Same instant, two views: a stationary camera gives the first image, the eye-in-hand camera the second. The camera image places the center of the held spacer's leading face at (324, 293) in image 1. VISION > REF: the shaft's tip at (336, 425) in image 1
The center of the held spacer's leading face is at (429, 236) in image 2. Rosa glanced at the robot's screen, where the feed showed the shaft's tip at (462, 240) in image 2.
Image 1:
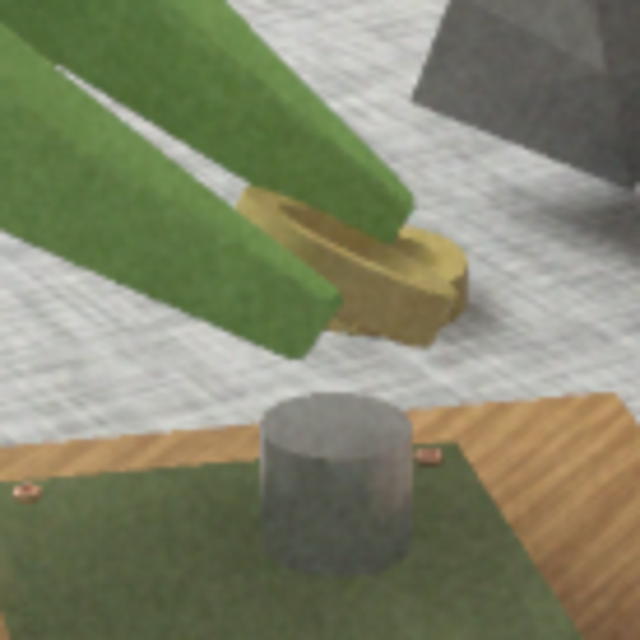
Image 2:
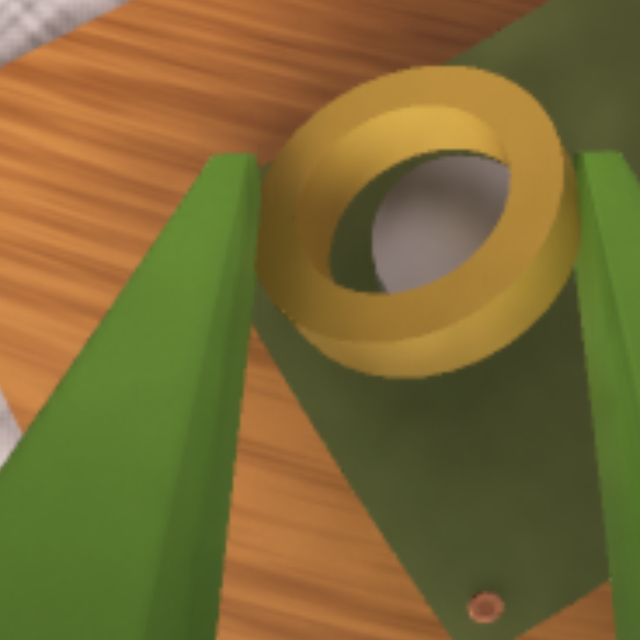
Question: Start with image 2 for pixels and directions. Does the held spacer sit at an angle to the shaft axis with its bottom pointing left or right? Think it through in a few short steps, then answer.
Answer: Bottom at (429, 236)
10 mm back along its center line: (393, 183)
If it were straight, that would be at (430, 216)
The difference has a component of 37.2 px left
At about 10.91 px/mm, that's 37.2 / 10.91 = 3.4 mm
Its top leans asin(3.4 / 10) = 20° that way, so its bottom points right
Answer: right
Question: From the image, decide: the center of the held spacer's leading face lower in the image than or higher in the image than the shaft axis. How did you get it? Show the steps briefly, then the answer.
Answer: Bottom at (429, 236), shaft at (462, 240)
Gap along the axis ≈ 16.9 mm
Pushed straight on, it lands at (428, 265)
Its miss has a component of 24.1 px down in the image
Scale that way ≈ 8.53 px/mm
Offset = 24.1 / 8.53 = 2.8 mm
Answer: lower
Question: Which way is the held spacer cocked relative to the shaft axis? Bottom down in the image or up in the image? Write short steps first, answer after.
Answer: Bottom at (429, 236)
10 mm back along its center line: (393, 183)
If it were straight, that would be at (430, 216)
The difference has a component of 35.6 px up in the image
At about 10.36 px/mm, that's 35.6 / 10.36 = 3.4 mm
Its top leans asin(3.4 / 10) = 20° that way, so its bottom points down in the image
Answer: down
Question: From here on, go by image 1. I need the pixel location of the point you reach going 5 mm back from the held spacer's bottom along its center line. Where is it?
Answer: (341, 260)
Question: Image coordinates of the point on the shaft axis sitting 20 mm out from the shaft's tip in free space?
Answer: (336, 286)
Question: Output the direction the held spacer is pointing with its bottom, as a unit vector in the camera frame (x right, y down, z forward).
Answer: [-0.42, 0.90, 0.10]
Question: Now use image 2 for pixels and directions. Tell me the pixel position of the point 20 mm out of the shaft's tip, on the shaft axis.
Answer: (469, 202)
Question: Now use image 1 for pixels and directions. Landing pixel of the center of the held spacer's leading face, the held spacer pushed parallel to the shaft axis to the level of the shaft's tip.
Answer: (324, 409)
